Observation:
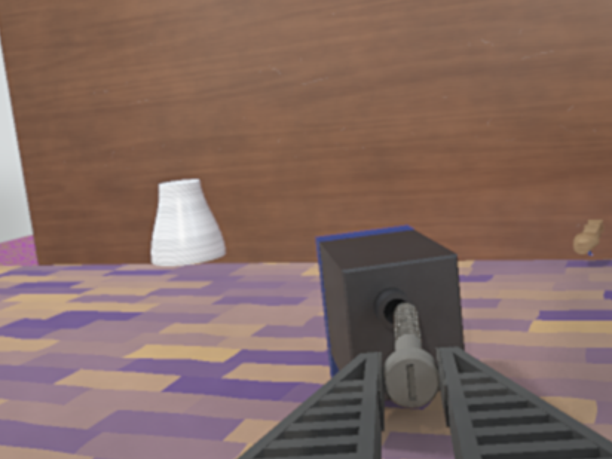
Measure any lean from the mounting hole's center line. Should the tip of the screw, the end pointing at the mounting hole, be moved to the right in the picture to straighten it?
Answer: No
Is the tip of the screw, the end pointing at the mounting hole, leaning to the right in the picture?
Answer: Yes
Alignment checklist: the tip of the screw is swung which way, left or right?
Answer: right
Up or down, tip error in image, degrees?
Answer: Up 3°
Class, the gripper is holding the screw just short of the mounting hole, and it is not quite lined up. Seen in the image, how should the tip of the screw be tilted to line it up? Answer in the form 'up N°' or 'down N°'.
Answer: down 3°
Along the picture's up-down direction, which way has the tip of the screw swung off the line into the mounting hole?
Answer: Upward
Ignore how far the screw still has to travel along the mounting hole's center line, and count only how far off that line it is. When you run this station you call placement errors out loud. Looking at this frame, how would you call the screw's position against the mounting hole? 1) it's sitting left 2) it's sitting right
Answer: 2
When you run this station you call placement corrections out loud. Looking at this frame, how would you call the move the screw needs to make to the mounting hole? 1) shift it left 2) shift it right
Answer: 1
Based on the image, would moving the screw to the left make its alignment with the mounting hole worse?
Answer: No
